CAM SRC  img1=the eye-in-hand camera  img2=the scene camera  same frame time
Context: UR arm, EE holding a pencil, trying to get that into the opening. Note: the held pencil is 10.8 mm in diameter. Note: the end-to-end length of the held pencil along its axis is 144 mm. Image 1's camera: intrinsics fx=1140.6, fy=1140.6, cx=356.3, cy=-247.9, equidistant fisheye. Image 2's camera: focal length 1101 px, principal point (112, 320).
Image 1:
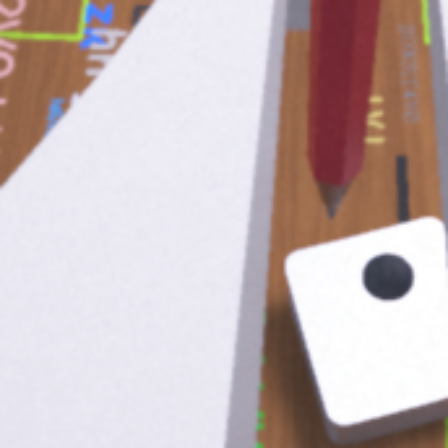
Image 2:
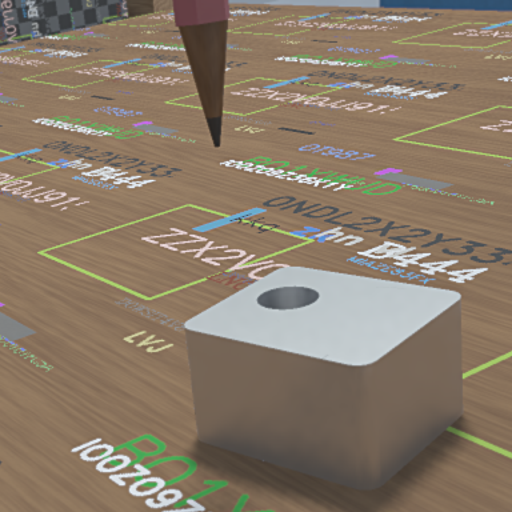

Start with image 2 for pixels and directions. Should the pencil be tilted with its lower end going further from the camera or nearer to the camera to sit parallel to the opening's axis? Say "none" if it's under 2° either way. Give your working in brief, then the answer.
If it were straight, the pencil would be seen about 76° from end-on
It's seen about 80° from end-on
Its rear end leans 80 - 76 = 4° further from the camera, so its lower end points nearer to the camera
=> Further
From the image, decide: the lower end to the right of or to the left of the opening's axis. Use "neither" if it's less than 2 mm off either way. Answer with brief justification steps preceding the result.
Lower end at (217, 146), opening at (287, 297)
Gap along the axis ≈ 34.7 mm
Pushed straight in, it lands at (234, 315)
Its miss has a component of 54.7 px to the left
Scale that way ≈ 4.97 px/mm
Offset = 54.7 / 4.97 = 11.0 mm
=> Left
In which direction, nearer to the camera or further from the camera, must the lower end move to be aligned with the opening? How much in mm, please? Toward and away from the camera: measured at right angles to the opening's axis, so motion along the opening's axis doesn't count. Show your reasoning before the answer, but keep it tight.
Image 2: lower end at (217, 146), opening at (287, 297)
Image 1: lower end at (331, 216), opening at (388, 277)
Let g be the gap along the axis, d the offset away from image 2's camera, and s the offset to the right in image 2
s ≈ -11.0 mm
In image 2 it looks 29.6 mm out along the axis: 0.93 g + 0.37 d + 0.01 s = 29.6
In image 1 it looks 10.9 mm out along the axis: 0.34 g + 0.83 d - 0.45 s = 10.9
Solving: g = 34.8 mm, d = -7.1 mm
=> 7.1 mm further
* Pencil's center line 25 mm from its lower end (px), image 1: (334, 157)
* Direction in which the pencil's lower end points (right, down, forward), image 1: [-0.05, 0.76, 0.65]
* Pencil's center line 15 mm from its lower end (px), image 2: (208, 66)
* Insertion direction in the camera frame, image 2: [0.14, 0.92, 0.37]
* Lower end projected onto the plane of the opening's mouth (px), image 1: (331, 273)
